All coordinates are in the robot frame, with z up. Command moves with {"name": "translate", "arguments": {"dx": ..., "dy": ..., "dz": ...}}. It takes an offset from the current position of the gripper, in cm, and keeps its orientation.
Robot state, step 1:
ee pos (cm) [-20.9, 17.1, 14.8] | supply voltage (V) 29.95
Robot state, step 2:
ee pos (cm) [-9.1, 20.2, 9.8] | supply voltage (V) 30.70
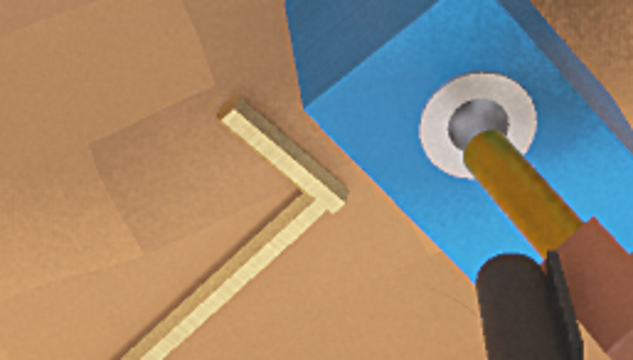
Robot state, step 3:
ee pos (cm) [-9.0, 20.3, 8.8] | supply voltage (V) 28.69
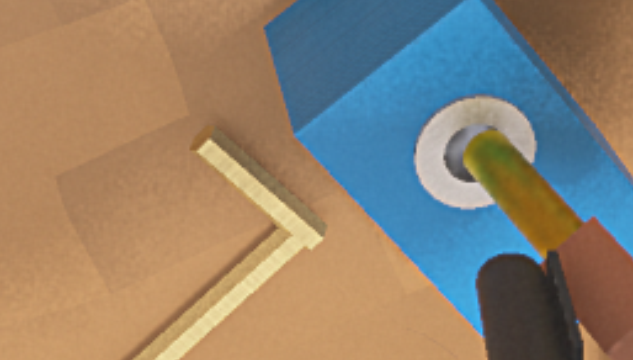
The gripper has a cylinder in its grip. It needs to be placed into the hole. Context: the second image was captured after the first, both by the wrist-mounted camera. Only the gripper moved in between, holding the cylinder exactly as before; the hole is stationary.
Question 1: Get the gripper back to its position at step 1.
{"name": "translate", "arguments": {"dx": -11.9, "dy": -3.2, "dz": 6.0}}
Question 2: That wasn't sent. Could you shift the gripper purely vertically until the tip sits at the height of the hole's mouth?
{"name": "translate", "arguments": {"dx": 0.0, "dy": 0.0, "dz": -0.2}}
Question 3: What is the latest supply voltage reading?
28.69 V
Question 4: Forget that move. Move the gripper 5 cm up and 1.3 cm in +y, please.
{"name": "translate", "arguments": {"dx": 0.0, "dy": 1.3, "dz": 5.0}}
